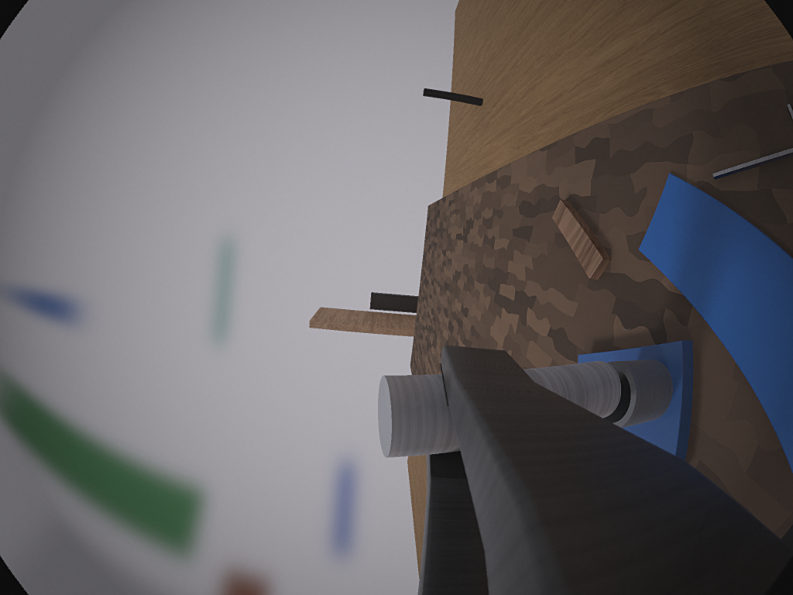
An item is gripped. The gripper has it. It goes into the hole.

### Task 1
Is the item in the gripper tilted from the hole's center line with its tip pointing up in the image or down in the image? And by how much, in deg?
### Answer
Up, 5 degrees

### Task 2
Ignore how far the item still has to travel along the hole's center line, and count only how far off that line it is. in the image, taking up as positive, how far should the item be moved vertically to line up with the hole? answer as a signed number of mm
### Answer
-3.6 mm

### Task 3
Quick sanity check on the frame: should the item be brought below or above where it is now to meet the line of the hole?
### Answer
Below

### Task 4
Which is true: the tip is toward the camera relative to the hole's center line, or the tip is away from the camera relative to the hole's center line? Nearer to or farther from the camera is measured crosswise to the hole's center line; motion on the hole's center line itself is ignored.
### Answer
Toward

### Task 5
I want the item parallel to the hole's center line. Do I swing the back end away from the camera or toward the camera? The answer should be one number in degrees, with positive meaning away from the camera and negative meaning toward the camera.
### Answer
7

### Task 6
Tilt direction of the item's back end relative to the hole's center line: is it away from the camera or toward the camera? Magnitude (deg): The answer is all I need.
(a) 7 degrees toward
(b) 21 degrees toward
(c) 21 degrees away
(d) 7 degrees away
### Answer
a
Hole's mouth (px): [611, 395]
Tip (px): [599, 389]
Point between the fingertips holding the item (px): [464, 400]
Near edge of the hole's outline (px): [630, 393]
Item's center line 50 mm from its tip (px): [513, 405]
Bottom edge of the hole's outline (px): [611, 423]
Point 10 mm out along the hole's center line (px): [597, 397]
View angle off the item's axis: 40 degrees
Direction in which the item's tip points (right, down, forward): [0.98, 0.04, 0.20]
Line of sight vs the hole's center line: 44 degrees
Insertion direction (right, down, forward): [0.99, 0.08, 0.06]
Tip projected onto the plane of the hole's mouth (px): [615, 387]
